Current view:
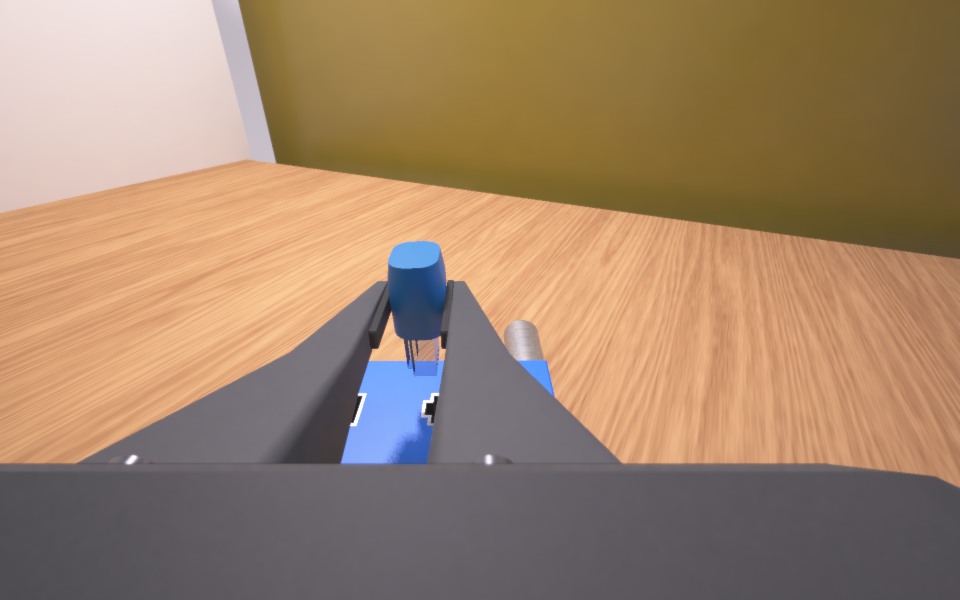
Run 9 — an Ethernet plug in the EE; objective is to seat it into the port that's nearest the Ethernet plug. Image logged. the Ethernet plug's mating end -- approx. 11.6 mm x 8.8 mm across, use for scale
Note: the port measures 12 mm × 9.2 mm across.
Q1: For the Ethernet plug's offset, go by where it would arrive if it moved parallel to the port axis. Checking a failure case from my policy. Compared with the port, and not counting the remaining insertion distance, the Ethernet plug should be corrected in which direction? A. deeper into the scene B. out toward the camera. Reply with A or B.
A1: B

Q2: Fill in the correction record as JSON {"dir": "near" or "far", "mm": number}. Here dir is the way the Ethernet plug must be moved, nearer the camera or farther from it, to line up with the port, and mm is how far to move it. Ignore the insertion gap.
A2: {"dir": "near", "mm": 4.9}

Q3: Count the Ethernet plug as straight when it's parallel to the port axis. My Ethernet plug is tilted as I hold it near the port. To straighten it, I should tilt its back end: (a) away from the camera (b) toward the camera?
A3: a

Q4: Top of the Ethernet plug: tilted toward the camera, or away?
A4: Toward

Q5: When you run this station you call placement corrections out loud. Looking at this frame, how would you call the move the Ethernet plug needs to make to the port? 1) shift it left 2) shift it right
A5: 2
